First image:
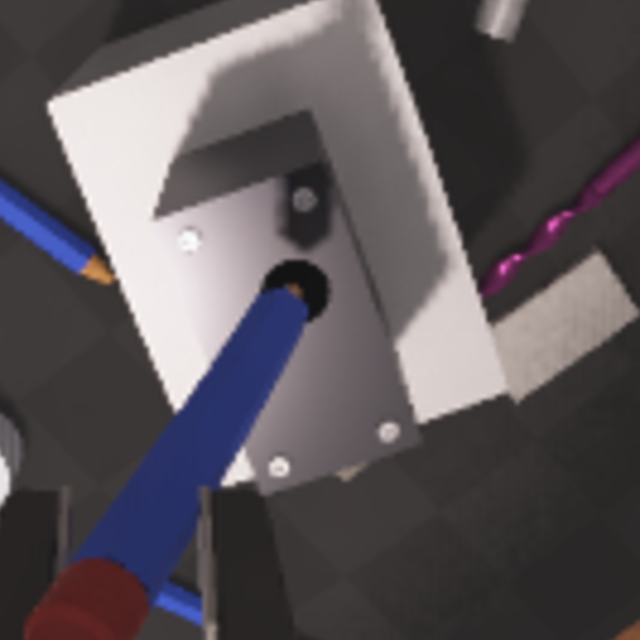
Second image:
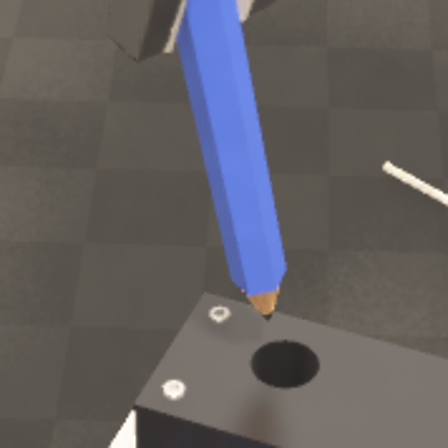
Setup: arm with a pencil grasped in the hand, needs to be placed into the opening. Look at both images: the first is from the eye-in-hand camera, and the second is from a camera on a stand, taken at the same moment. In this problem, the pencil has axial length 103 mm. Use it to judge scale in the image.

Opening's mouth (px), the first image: [295, 292]
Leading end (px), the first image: [296, 287]
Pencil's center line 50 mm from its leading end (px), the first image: [219, 414]
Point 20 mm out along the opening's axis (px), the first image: [298, 334]
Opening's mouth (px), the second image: [285, 364]
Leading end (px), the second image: [268, 318]
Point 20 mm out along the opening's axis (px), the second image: [287, 283]
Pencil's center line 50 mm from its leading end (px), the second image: [228, 130]
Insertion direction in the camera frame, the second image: [-0.03, 0.74, 0.67]
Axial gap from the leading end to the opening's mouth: 8.9 mm
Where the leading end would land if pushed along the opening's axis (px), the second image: [267, 353]
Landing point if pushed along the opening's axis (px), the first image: [295, 270]
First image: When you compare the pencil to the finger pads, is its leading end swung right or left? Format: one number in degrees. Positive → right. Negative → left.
19
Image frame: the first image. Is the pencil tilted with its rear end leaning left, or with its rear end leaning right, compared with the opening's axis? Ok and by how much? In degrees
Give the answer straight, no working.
Left, 13°
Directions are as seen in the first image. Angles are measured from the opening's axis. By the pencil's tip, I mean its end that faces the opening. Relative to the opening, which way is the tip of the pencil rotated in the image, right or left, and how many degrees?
Right, 13 degrees
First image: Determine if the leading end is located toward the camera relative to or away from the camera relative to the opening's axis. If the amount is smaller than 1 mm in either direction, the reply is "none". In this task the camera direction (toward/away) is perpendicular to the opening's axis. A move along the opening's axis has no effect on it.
Toward
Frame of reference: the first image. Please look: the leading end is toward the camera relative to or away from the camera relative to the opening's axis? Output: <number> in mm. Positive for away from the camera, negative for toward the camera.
-4.2
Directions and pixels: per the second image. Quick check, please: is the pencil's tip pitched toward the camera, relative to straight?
No
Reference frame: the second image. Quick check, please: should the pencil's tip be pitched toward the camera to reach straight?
Yes
